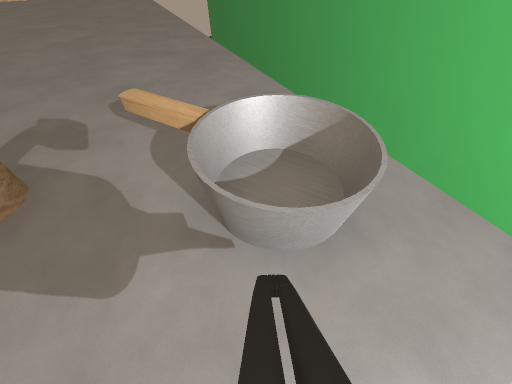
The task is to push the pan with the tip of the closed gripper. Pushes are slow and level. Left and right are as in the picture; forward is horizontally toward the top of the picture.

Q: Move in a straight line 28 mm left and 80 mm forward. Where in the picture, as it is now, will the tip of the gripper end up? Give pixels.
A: [231, 178]

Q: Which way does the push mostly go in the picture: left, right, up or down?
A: up

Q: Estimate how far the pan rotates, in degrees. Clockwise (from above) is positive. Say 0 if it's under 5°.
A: 23
